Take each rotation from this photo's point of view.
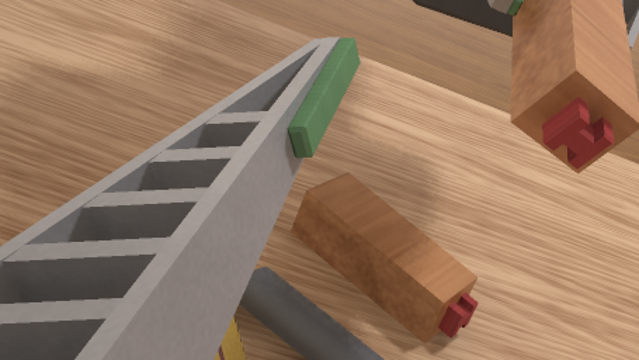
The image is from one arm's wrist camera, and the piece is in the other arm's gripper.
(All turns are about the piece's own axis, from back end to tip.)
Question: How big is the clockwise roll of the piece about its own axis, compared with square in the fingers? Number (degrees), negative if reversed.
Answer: 20
